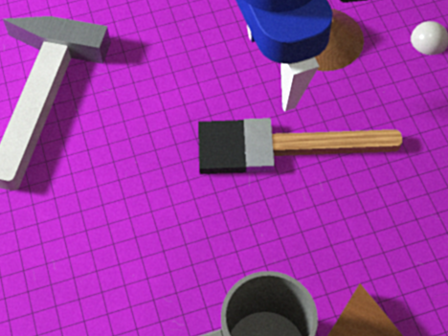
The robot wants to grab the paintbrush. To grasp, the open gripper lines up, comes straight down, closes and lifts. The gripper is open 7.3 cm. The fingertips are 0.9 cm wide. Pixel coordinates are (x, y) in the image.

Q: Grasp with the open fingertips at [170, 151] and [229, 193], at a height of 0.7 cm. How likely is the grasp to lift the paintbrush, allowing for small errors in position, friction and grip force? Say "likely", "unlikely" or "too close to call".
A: unlikely
